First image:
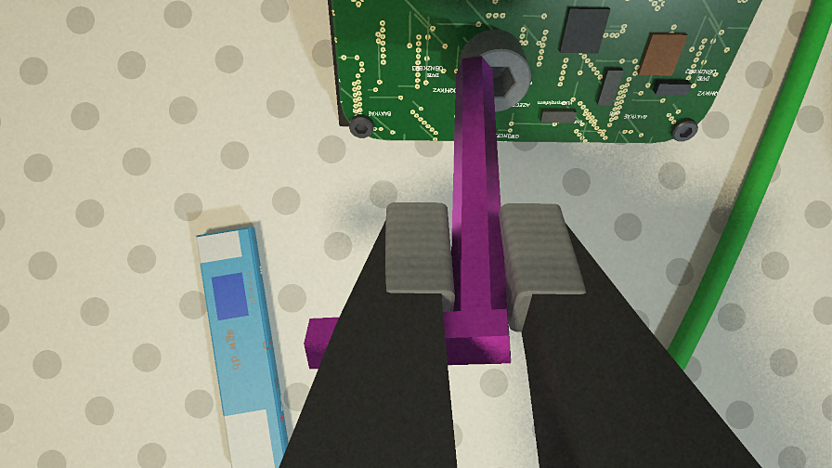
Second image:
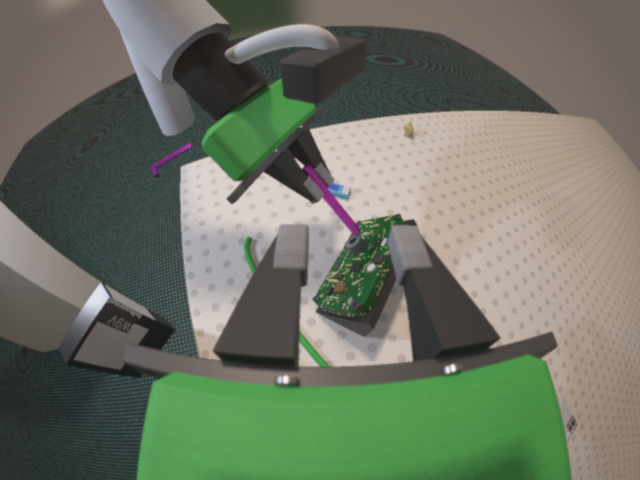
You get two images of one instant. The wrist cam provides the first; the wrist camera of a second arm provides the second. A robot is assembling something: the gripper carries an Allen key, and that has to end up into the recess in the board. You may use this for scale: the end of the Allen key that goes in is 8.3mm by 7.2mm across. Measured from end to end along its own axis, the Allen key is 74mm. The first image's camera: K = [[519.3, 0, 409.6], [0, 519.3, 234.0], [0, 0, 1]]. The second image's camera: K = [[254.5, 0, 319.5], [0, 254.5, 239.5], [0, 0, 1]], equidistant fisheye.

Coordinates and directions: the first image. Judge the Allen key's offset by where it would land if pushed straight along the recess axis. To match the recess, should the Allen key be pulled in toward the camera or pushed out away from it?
Pushed out
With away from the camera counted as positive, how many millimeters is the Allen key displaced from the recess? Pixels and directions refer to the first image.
-6.0 mm
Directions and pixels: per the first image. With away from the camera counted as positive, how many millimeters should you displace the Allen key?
6.0 mm
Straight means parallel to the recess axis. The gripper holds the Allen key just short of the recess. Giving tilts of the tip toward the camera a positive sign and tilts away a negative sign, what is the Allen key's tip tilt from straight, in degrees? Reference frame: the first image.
+2°
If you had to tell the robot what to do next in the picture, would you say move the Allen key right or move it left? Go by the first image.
I'd say move it right.
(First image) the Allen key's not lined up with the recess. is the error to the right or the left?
to the left
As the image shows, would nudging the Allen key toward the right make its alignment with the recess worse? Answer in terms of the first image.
No
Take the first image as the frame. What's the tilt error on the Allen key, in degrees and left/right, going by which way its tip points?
5° right
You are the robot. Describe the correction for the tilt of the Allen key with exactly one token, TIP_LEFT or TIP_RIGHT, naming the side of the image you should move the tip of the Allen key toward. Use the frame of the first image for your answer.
TIP_LEFT
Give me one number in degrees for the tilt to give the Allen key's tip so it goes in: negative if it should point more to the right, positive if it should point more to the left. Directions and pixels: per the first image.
+5°
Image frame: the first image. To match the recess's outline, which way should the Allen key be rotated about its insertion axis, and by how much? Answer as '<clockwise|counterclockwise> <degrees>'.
clockwise 12
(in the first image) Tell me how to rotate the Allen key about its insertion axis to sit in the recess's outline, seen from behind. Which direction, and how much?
Clockwise, 12 degrees
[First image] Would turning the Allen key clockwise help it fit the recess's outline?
Yes.
